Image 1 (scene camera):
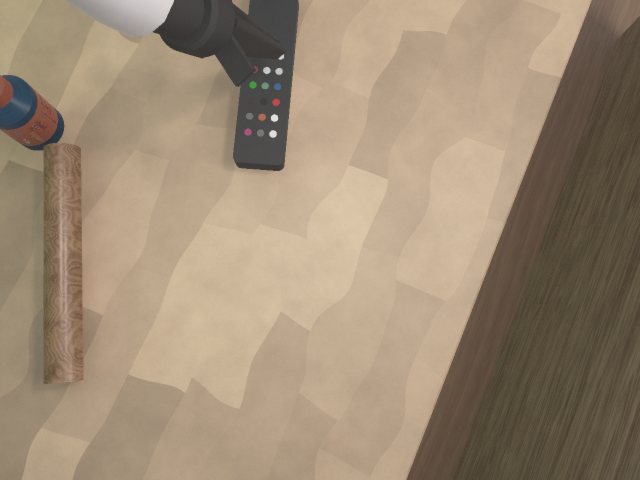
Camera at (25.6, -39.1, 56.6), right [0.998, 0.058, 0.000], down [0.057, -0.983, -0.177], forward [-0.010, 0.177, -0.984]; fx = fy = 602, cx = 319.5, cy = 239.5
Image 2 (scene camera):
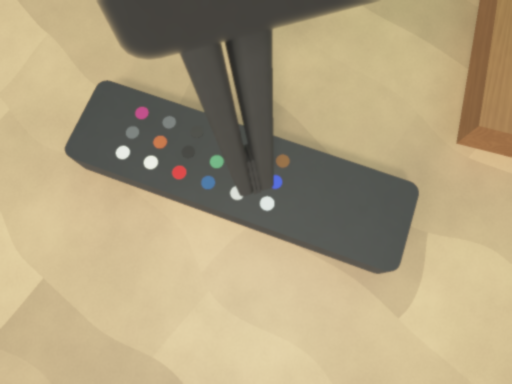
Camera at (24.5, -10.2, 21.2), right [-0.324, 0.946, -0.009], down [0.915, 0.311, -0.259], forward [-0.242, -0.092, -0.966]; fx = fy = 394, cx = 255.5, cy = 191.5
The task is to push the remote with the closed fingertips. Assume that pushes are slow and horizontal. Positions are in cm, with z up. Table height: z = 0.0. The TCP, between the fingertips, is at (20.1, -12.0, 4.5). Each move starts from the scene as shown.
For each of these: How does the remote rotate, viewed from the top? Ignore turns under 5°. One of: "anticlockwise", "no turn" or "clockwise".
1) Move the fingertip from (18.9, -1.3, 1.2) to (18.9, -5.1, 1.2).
no turn
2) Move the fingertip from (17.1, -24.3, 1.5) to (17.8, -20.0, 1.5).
no turn
